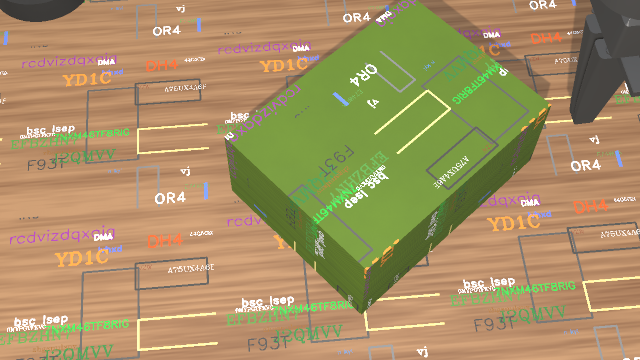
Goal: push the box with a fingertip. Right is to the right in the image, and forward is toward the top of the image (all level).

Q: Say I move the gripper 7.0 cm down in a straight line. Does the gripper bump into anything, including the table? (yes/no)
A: no
